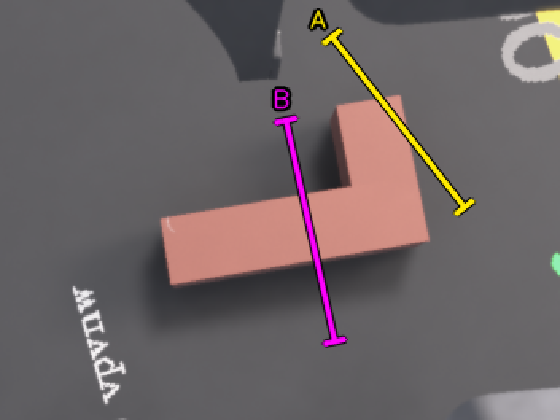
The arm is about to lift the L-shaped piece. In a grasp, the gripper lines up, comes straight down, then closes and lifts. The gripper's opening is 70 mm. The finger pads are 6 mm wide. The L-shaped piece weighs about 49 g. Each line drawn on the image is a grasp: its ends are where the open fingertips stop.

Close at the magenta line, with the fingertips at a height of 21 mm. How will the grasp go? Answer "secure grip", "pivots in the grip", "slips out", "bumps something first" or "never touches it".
secure grip
